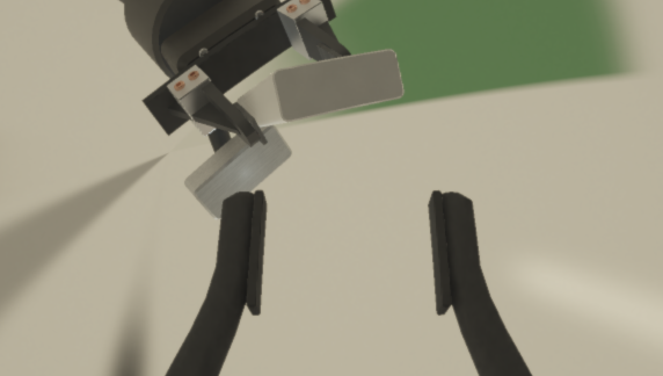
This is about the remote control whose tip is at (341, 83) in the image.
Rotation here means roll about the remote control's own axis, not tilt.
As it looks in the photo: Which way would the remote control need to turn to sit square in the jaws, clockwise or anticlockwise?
Anticlockwise
